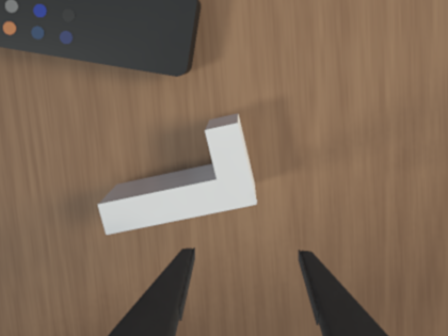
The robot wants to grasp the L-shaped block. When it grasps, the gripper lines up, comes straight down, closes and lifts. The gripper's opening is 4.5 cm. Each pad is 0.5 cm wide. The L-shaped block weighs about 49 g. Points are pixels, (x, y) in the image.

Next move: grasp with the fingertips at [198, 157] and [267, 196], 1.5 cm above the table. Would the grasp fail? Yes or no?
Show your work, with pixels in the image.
Way in: clear.
The fingers overlap it by 1.2 cm from their tips.
Width at the pads: 2.8 cm
Once gripped, the pads press on it about 20° from head-on.
Weight: about 49 g
Center of mass: [192, 181], 2.3 cm horizontally from the middle of where it's gripped
The pads can hold that.
Answer: No
